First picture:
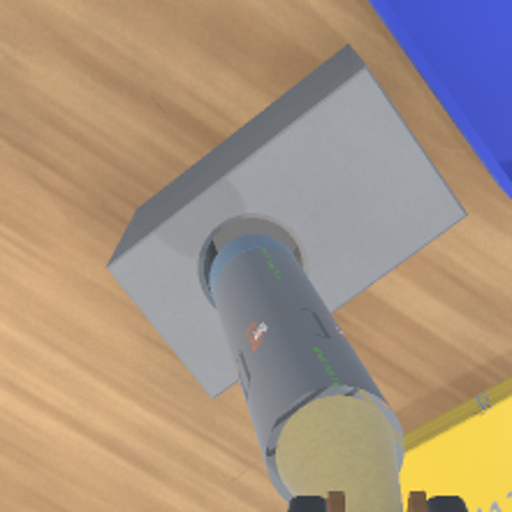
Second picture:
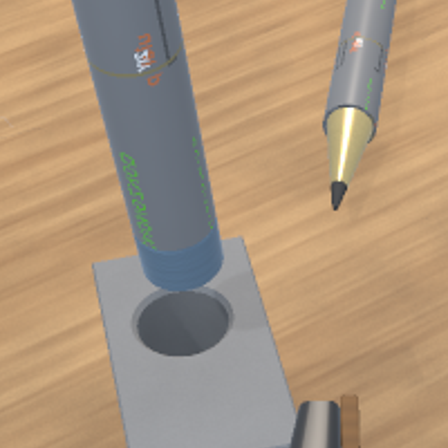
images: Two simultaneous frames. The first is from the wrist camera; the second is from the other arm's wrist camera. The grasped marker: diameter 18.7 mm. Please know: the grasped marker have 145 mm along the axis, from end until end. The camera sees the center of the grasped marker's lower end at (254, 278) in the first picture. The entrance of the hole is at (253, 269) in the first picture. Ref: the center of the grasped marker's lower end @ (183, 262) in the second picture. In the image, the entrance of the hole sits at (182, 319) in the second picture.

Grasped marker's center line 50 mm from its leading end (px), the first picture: (285, 344)
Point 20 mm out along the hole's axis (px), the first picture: (252, 291)
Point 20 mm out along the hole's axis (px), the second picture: (173, 257)
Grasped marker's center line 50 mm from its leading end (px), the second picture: (145, 95)
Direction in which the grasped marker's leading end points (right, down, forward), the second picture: [0.07, 0.56, 0.83]
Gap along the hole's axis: 19.7 mm
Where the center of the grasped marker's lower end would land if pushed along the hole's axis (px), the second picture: (191, 323)
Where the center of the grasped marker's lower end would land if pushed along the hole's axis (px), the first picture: (255, 257)
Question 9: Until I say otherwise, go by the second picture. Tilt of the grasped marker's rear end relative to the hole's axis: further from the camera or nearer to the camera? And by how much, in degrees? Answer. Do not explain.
Nearer, 6 degrees
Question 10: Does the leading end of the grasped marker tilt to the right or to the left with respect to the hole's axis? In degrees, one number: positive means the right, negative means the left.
3
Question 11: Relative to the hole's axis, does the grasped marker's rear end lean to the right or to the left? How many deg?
Left, 3 degrees
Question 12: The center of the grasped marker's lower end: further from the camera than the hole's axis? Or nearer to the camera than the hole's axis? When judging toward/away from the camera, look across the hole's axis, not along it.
Nearer
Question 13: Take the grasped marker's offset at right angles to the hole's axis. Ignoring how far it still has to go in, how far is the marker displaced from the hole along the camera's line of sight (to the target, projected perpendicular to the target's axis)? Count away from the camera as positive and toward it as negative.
-1.9 mm
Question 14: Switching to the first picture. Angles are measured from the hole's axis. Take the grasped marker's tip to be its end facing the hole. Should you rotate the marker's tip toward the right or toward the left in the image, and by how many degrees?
Toward the right, 7°
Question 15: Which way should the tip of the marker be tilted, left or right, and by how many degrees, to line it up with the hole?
Right, 7 degrees
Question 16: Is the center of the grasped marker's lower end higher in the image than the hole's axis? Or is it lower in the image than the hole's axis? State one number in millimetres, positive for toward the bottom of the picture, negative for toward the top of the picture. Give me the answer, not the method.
-2.7
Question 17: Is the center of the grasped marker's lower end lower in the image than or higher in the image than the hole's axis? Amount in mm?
Higher, 2.7 mm
